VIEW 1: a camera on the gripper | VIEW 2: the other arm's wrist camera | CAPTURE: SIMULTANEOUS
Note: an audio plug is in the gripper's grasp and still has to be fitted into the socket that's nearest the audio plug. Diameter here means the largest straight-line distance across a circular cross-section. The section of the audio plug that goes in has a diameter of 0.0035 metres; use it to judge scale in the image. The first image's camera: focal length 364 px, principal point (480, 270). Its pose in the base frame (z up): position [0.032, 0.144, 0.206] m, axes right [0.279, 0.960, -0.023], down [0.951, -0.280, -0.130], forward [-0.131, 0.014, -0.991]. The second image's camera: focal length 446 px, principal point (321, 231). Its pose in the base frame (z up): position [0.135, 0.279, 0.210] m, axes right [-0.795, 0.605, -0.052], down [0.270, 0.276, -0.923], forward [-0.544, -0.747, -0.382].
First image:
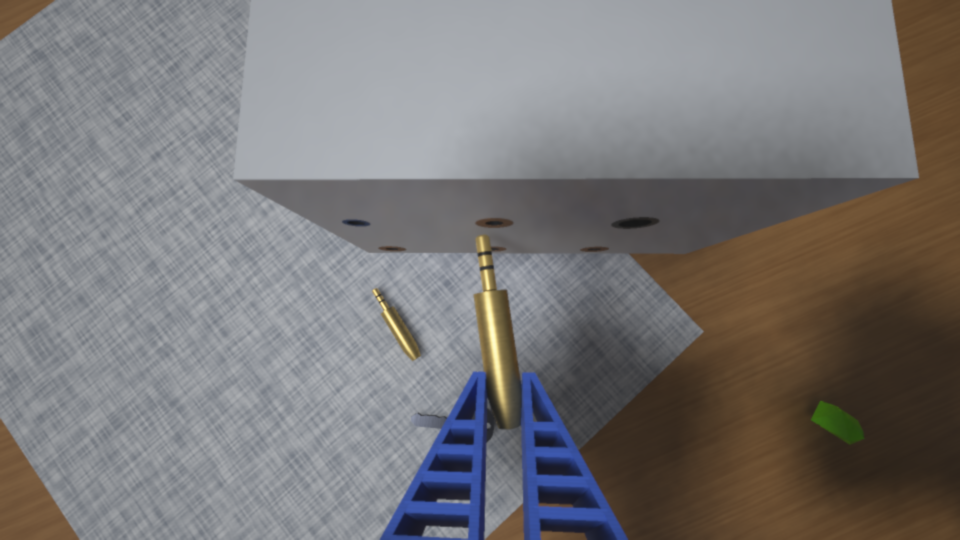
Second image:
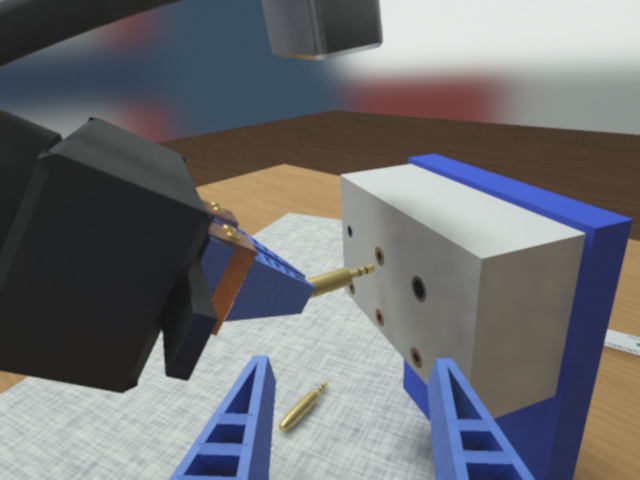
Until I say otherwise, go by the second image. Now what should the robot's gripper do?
Tilt the audio plug's back end 4° toward the top of the picture and 7° to the far side, pivoting on its tip. Move the audio plug 4.5 mm toward the top of the picture and 5.8 mm to the near side. Then guide it straight in.
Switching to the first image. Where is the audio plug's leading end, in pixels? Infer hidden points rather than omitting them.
(482, 235)
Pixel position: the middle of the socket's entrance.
(494, 223)
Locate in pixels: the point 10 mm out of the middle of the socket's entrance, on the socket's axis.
(494, 266)
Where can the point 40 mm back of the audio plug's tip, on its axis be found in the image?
(506, 402)
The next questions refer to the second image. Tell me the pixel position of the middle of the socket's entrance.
(379, 256)
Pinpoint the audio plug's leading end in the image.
(373, 267)
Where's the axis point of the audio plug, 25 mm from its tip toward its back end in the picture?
(325, 283)
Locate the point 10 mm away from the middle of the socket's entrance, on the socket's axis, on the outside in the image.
(358, 260)
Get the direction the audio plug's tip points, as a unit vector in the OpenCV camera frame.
[0.87, -0.23, 0.43]
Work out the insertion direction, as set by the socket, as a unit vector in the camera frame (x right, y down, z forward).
[0.93, -0.18, 0.31]
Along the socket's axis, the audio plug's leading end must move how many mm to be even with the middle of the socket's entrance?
1.5 mm
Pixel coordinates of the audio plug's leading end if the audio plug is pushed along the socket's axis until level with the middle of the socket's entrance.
(376, 267)
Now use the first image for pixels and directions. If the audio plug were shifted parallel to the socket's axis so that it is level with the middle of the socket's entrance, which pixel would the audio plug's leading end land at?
(482, 230)
